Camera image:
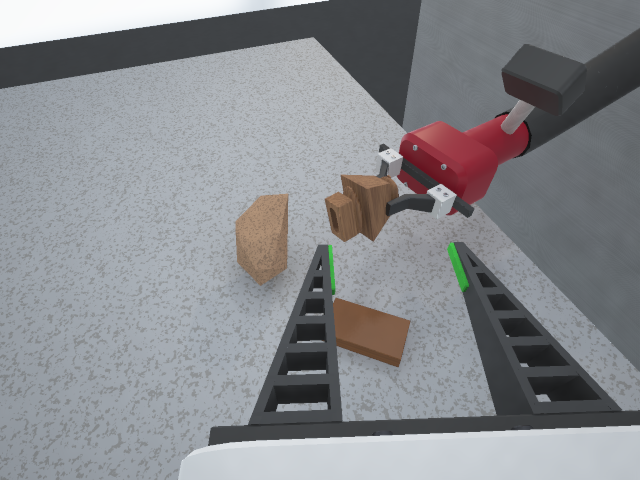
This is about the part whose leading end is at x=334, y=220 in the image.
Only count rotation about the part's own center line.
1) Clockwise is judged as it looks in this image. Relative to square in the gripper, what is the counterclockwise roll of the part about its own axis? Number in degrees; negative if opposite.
+14
